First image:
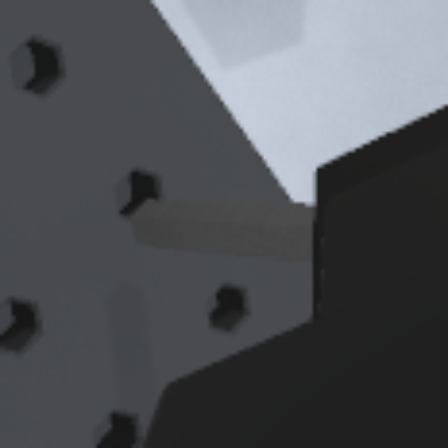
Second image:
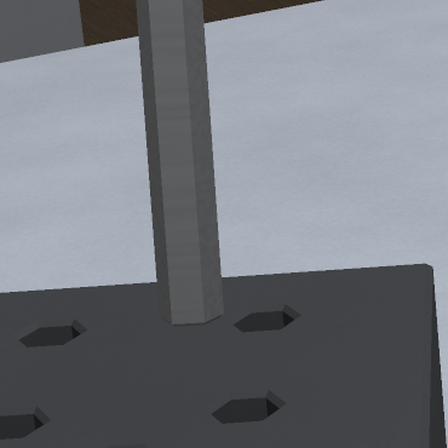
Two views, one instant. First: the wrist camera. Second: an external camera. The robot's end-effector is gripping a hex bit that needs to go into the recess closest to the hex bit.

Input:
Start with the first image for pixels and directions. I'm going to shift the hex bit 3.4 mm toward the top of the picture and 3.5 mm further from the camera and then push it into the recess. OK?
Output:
No. Swing the hex bit's back end 5° toward the bottom of the picture and 5° further from the camera, pivoting on its tip. Then make that move, and slide it straight in.
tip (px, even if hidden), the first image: (150, 224)
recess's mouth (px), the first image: (139, 196)
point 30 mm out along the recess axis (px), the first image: (262, 221)
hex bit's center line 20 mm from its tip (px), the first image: (226, 228)
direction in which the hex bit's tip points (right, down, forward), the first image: [-0.59, 0.01, 0.81]
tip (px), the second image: (191, 319)
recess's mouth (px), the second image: (245, 406)
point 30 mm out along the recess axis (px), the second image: (217, 142)
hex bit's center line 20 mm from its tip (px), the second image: (178, 135)
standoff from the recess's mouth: 10.1 mm
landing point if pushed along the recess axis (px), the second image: (201, 405)
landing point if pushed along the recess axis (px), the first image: (113, 215)
